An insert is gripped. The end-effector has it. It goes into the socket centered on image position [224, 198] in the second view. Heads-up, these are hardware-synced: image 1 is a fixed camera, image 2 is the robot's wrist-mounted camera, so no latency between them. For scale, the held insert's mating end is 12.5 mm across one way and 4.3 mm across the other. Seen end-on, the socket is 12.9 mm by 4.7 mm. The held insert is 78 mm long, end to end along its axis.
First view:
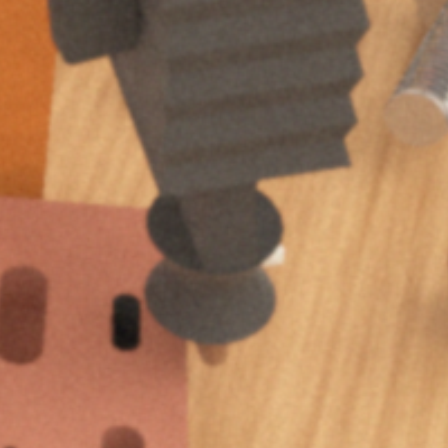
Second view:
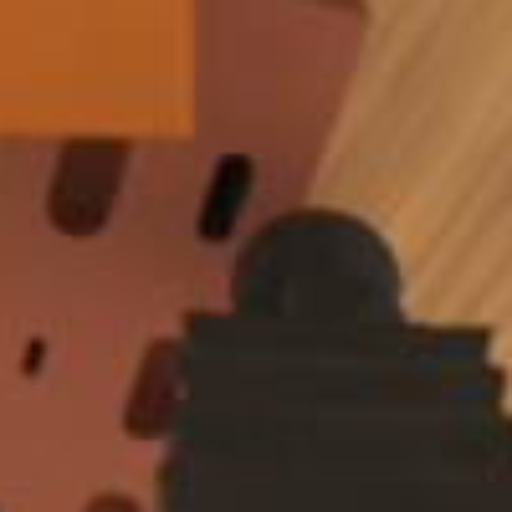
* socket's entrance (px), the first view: [126, 322]
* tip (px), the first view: [207, 339]
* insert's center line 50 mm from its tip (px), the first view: [223, 76]
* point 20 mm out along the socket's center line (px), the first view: [140, 228]
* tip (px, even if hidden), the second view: [313, 253]
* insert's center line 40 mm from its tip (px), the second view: [322, 442]
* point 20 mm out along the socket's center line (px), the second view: [230, 281]
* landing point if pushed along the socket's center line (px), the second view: [312, 248]
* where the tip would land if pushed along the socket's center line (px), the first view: [205, 345]
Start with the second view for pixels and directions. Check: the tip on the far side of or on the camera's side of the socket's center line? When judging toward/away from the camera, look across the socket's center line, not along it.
far side
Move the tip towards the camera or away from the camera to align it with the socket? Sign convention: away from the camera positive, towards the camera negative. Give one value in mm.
-8.5
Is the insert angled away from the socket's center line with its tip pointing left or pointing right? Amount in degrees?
right, 4.5 degrees
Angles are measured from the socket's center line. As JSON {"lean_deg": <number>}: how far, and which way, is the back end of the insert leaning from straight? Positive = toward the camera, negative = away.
{"lean_deg": 3.0}
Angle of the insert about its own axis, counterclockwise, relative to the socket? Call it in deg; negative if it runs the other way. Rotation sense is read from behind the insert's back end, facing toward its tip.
13.8
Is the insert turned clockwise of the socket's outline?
No.
